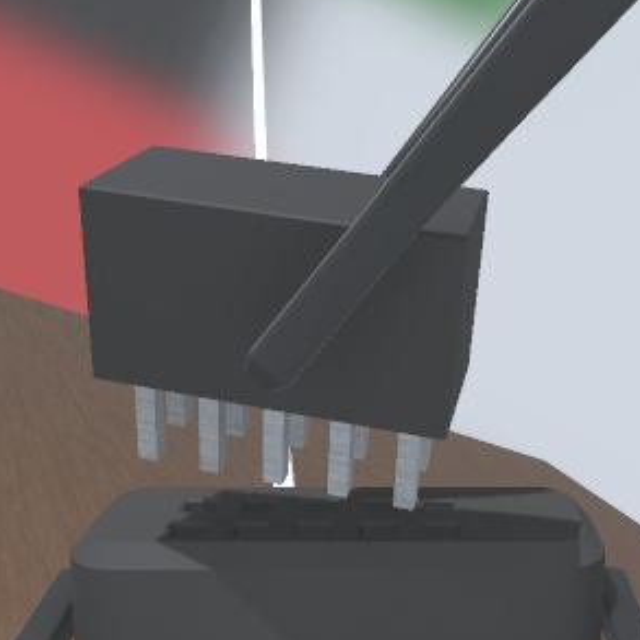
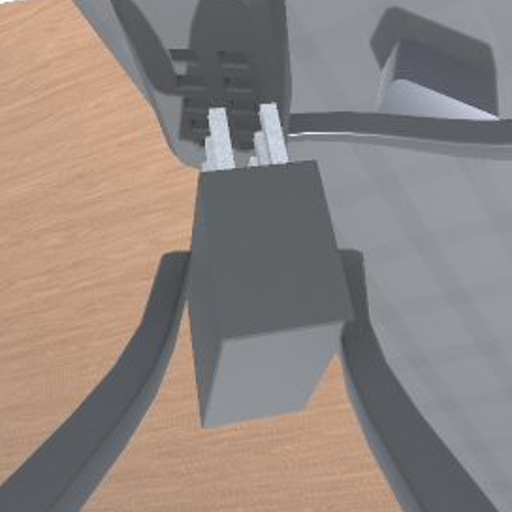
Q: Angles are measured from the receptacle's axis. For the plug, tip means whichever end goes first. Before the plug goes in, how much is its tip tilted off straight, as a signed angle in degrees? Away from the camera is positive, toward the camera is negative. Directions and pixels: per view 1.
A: +16°

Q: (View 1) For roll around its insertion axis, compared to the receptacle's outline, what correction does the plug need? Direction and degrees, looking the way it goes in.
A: Counterclockwise 11°

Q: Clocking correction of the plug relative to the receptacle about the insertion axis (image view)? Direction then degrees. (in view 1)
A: CCW 11 deg

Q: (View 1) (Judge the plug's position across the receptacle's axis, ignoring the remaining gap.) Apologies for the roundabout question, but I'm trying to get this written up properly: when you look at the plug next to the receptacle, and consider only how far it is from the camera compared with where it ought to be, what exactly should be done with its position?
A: Move it farther from the camera

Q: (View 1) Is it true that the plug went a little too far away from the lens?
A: No

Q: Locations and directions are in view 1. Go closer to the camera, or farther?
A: Farther.

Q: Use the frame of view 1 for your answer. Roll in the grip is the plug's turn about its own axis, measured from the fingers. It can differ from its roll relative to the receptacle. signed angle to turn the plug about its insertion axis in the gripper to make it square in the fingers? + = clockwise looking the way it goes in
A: -10°

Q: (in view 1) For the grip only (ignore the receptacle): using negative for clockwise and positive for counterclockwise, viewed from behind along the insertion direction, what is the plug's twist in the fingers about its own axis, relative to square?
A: -10°

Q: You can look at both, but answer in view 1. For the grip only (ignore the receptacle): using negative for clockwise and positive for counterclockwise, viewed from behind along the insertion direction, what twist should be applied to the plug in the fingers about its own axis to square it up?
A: 10°

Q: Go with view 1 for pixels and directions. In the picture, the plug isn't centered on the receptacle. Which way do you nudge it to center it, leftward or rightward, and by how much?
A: Rightward, 3.7 mm

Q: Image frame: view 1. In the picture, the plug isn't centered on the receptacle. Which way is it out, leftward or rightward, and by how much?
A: Leftward, 3.7 mm

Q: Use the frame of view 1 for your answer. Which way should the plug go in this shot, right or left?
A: It should go right.

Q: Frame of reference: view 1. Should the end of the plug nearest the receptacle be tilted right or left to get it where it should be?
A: right
